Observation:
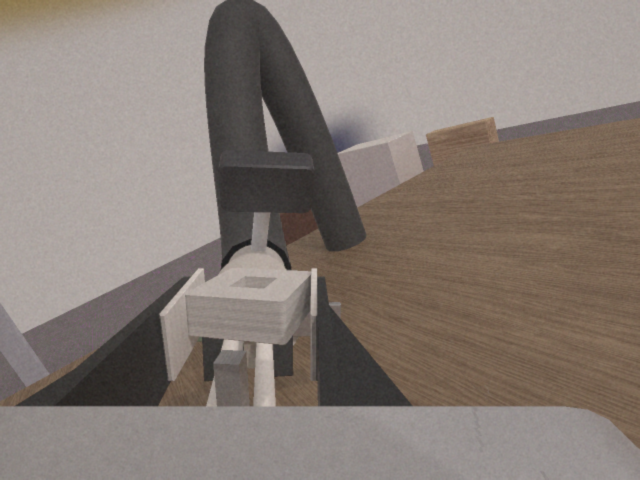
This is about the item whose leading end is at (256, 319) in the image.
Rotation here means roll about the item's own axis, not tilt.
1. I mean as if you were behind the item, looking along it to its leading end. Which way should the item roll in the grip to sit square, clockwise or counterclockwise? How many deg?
Counterclockwise, 15°

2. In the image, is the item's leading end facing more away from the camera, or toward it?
Away
